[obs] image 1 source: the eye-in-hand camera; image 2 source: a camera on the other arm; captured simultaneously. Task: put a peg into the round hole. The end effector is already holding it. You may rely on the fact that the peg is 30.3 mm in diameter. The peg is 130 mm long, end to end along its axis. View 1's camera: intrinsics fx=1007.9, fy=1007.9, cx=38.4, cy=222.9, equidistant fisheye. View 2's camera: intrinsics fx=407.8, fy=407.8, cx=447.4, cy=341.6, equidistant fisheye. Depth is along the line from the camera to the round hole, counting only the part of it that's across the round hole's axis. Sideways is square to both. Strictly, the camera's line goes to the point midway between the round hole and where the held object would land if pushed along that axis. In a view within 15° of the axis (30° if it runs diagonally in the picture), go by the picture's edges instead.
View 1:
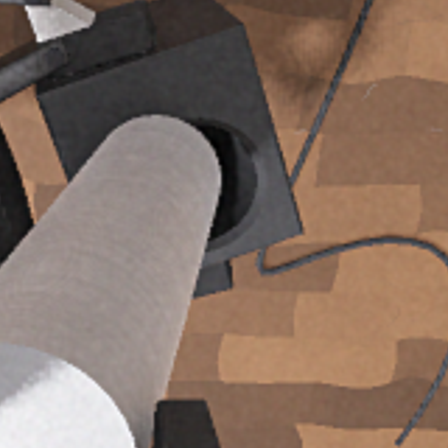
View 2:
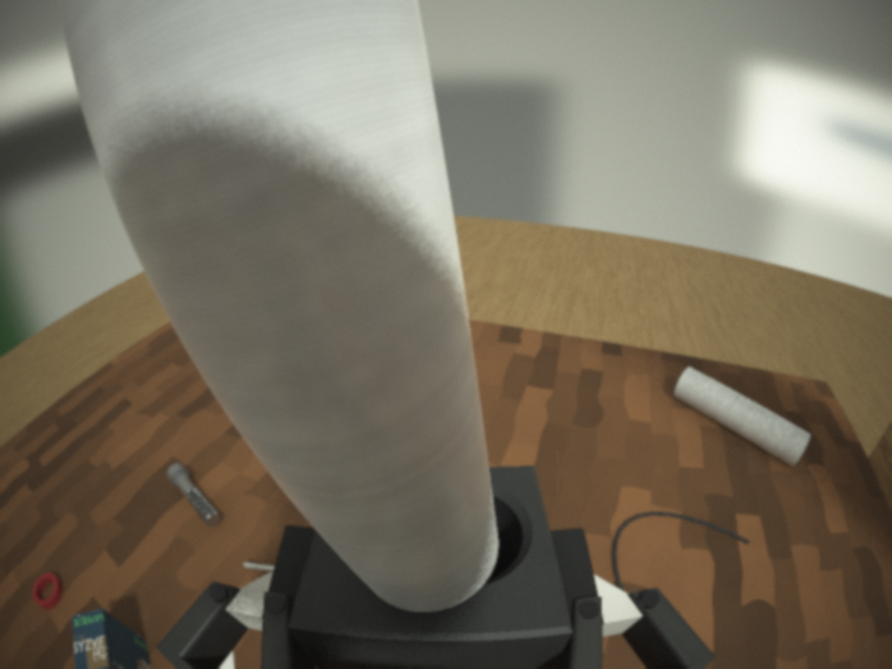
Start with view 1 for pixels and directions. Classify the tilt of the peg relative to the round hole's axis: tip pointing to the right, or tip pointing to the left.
right

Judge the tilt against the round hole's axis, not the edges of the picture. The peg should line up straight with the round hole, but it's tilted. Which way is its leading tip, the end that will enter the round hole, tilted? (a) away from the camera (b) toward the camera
a

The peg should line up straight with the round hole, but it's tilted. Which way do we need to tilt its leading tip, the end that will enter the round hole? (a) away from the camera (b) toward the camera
b

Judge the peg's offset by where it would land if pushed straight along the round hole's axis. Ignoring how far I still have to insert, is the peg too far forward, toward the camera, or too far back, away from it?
It's too far forward.

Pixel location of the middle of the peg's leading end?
(156, 178)

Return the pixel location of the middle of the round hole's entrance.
(197, 187)

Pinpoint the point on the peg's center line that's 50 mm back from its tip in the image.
(122, 245)

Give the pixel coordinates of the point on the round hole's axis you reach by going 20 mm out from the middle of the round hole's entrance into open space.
(212, 217)

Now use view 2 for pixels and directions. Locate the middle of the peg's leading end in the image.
(426, 545)

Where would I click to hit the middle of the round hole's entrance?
(459, 526)

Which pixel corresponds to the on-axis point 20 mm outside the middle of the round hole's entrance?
(460, 465)

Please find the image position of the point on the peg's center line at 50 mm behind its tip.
(350, 374)

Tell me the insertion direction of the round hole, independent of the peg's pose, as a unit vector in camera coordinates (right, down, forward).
[0.00, 0.91, 0.42]

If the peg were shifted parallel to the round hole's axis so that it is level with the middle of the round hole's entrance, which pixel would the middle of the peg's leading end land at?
(427, 556)

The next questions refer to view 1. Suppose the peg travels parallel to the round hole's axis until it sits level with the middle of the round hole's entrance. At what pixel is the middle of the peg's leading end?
(154, 172)
